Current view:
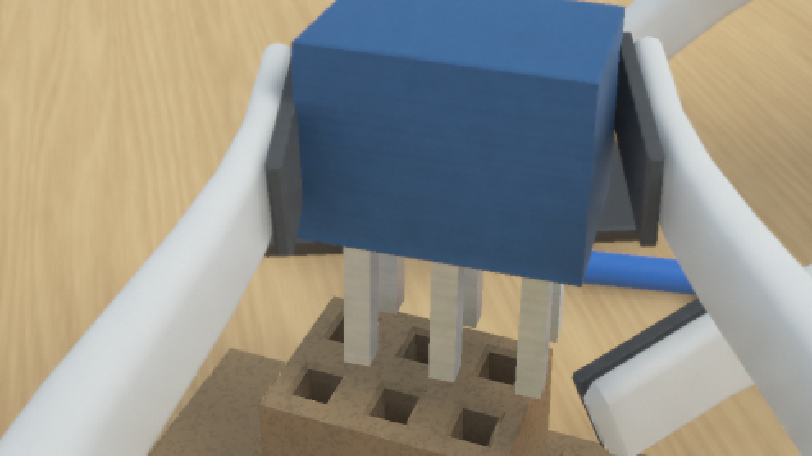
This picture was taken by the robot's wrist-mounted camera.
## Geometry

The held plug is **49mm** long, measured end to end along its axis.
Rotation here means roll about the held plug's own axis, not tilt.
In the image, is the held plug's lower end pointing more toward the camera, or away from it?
Away
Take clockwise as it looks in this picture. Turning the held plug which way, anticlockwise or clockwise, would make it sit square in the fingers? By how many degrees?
Anticlockwise, 15 deg
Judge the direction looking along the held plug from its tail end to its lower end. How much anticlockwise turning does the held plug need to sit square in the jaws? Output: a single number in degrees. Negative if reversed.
15
